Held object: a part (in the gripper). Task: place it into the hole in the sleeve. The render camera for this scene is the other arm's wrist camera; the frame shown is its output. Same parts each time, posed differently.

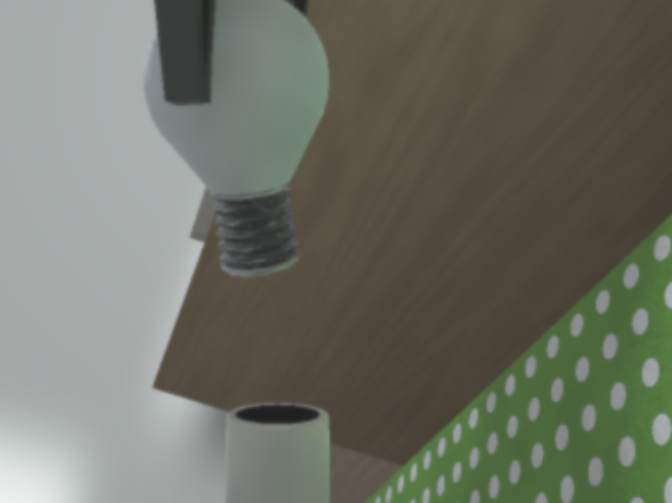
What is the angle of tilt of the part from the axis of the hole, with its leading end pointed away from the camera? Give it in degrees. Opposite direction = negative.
16

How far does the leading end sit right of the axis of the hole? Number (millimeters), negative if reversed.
-4

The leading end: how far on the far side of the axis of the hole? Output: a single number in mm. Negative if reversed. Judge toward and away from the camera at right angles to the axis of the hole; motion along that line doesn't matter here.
-9
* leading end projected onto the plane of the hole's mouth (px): x=259, y=425
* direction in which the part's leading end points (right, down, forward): [0.12, 0.99, 0.09]
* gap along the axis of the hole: 32 mm

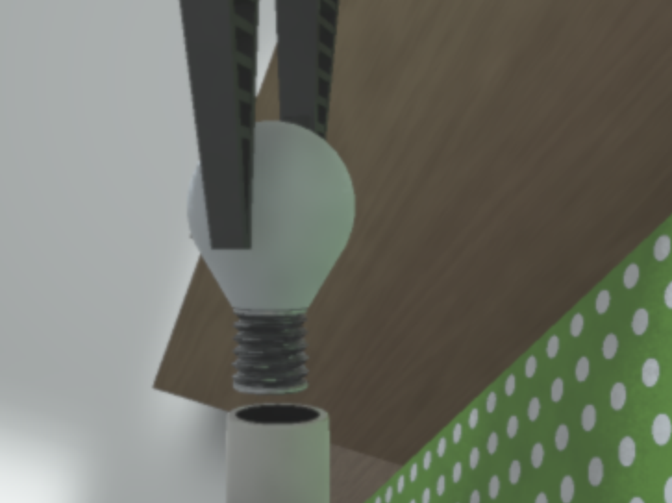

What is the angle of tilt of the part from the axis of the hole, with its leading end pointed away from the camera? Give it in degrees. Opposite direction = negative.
0

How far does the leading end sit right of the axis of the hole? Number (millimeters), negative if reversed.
-2

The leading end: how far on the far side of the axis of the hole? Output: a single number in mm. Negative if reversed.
1
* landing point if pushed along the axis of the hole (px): x=270, y=413
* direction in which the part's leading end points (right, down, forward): [0.00, 0.98, -0.20]
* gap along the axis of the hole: 5 mm

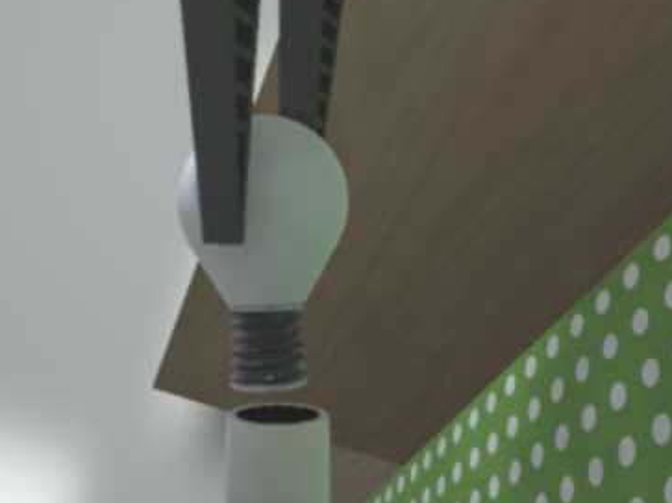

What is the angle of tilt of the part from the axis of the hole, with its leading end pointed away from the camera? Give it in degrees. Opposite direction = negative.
-1

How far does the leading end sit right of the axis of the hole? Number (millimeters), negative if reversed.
-2

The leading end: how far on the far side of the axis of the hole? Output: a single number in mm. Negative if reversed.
-3
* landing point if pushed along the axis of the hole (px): x=269, y=417
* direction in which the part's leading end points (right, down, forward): [0.04, 0.98, -0.21]
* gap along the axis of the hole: 6 mm
